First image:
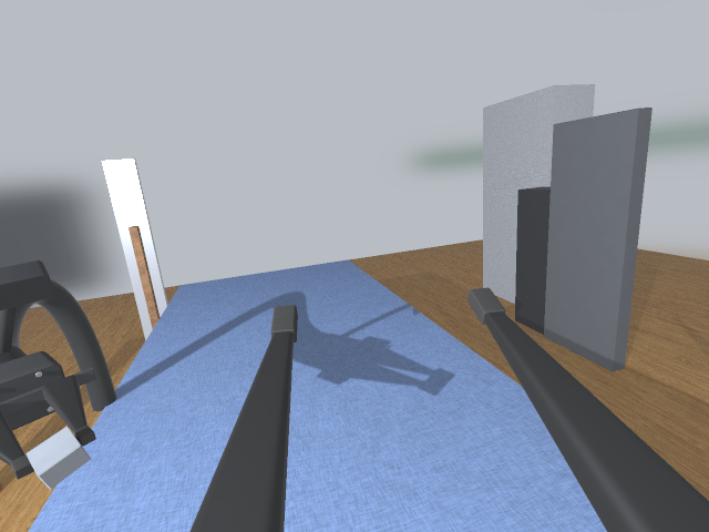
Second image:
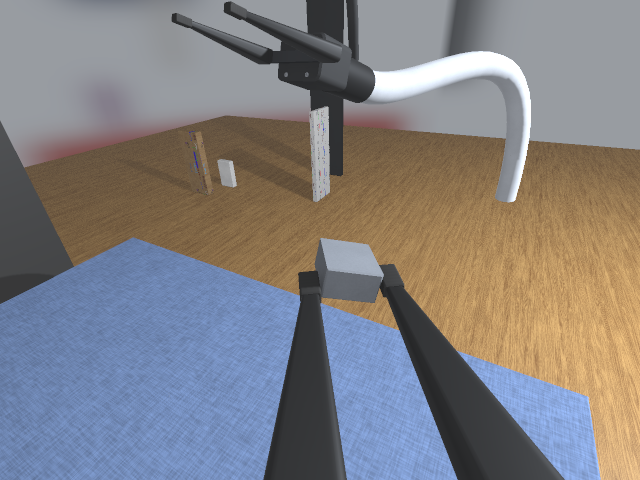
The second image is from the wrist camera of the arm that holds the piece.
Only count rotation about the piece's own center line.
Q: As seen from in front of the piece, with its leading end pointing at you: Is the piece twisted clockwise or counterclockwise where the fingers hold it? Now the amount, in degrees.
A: Counterclockwise, 14 degrees
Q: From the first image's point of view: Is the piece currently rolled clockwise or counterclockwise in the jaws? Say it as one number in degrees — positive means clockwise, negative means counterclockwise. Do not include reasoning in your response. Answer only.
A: -14
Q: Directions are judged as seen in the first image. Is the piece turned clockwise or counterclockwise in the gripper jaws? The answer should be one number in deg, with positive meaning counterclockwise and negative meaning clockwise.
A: 14
